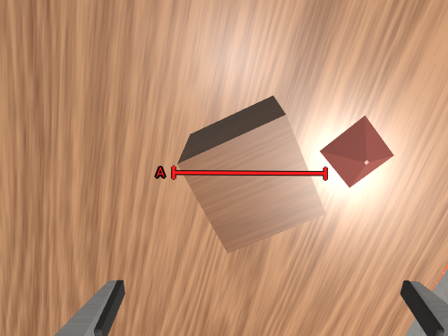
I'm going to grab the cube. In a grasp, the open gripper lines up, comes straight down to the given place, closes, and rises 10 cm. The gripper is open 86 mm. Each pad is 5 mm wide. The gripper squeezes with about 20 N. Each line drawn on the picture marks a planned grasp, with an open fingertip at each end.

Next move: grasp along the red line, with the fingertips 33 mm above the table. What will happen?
It's held firmly, and lifts cleanly.
